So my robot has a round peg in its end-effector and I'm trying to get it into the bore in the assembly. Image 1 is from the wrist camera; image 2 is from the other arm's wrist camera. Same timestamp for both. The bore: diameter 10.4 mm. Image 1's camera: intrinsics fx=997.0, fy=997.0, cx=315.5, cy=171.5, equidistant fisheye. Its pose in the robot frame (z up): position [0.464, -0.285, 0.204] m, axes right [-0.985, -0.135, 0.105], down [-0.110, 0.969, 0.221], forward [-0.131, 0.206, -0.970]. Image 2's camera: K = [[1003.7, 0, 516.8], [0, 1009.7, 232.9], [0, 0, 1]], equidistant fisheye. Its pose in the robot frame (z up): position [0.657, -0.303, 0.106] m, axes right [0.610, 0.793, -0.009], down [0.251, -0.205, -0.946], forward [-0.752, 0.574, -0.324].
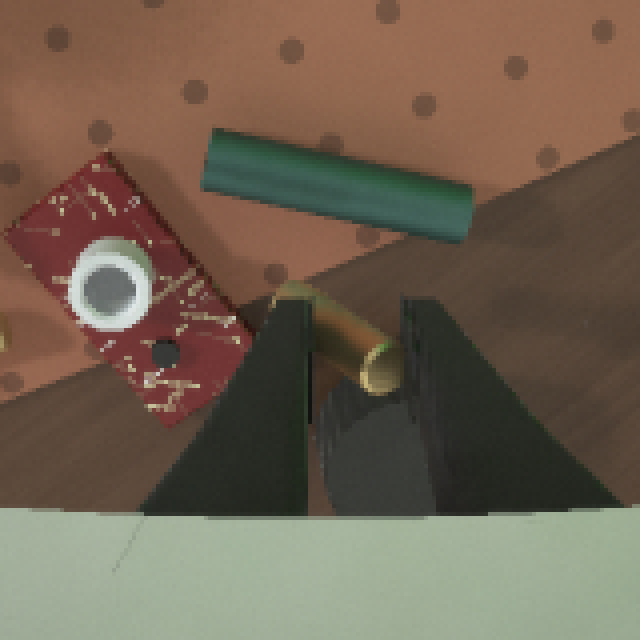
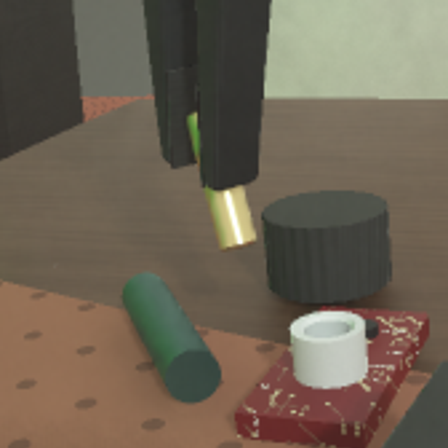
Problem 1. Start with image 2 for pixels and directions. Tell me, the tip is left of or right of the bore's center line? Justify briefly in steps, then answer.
Tip at [239, 247], bore at [327, 326]
Gap along the axis ≈ 9.3 mm
Pushed straight in, it lands at [243, 283]
Its miss has a component of 79.1 px left
Scale that way ≈ 4.32 px/mm
Offset = 79.1 / 4.32 = 18.3 mm
Answer: left

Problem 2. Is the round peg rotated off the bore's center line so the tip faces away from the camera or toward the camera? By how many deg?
toward, 20°

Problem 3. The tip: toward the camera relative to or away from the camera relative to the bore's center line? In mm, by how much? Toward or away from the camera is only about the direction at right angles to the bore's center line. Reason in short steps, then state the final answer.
Image 2: tip at [239, 247], bore at [327, 326]
Image 1: tip at [291, 302], bore at [109, 292]
Let g be the gap along the axis, d the offset away from image 2's camera, and s the offset to the right in image 2
s ≈ -18.3 mm
In image 2 it looks 20.2 mm out along the axis: 0.92 g + 0.4 d + 0.02 s = 20.2
In image 1 it looks 33.5 mm across the axis (right is positive): 0.98 d - 0.22 s = 33.5
Solving: g = 9.3 mm, d = 30.1 mm
Answer: away, 30.1 mm

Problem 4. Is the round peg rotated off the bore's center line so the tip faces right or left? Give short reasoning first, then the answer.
Tip at [239, 247]
10 mm back along its center line: [228, 207]
If it were straight, that would be at [235, 207]
The difference has a component of 7.4 px left
At about 4.14 px/mm, that's 7.4 / 4.14 = 1.8 mm
Its rear end leans asin(1.8 / 10) = 10° that way, so its tip points right
Answer: right
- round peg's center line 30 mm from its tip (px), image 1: [375, 361]
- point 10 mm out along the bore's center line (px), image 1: [104, 310]
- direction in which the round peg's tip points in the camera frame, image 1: [-0.48, -0.22, 0.85]
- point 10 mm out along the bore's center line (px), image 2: [323, 282]
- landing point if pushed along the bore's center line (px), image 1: [287, 286]

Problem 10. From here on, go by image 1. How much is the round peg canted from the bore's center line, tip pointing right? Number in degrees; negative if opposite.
-23

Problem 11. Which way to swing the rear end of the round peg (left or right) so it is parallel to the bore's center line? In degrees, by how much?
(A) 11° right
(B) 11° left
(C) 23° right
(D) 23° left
D
